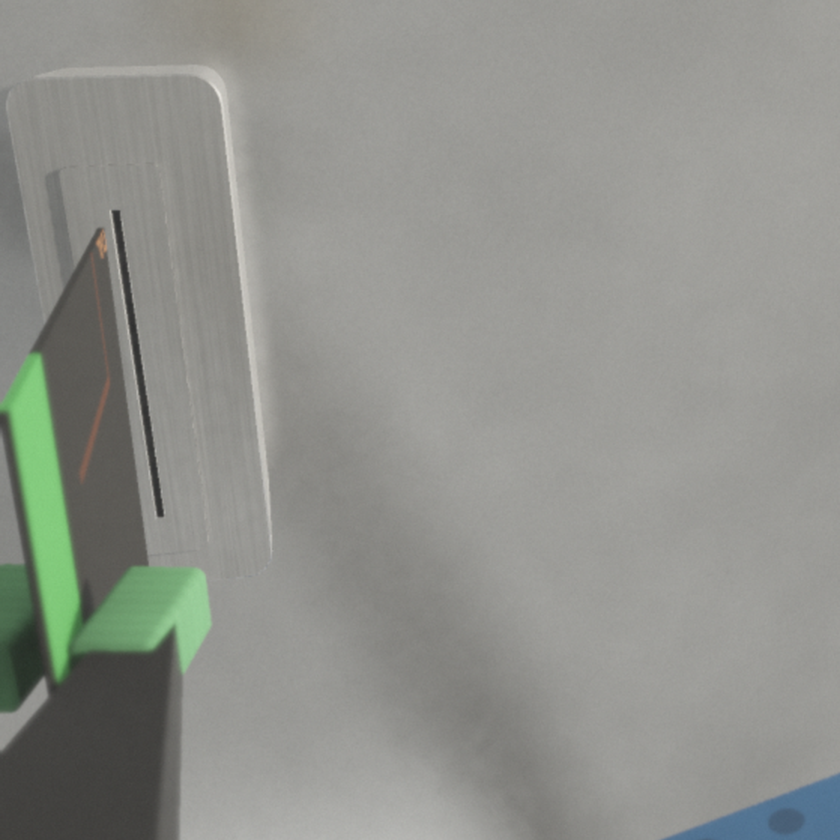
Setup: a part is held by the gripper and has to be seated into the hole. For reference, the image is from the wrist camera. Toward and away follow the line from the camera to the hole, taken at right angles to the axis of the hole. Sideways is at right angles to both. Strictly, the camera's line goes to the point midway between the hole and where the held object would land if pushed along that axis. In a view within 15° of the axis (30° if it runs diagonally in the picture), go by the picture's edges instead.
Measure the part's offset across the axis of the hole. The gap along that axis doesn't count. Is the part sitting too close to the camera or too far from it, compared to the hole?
Too close
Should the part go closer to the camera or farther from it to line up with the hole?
Farther
